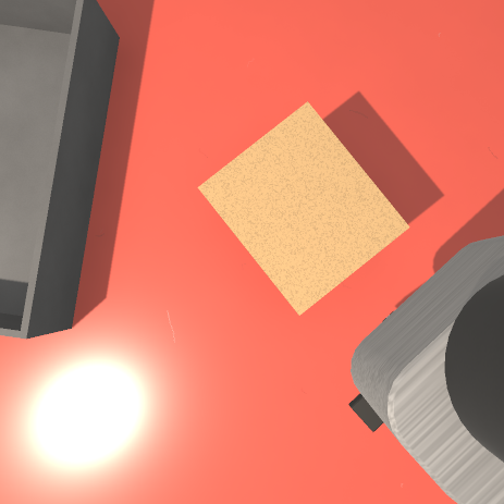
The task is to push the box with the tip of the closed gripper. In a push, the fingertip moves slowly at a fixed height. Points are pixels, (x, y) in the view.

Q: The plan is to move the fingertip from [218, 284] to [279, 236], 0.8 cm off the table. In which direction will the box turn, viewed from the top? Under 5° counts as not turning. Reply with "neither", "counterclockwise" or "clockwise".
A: neither
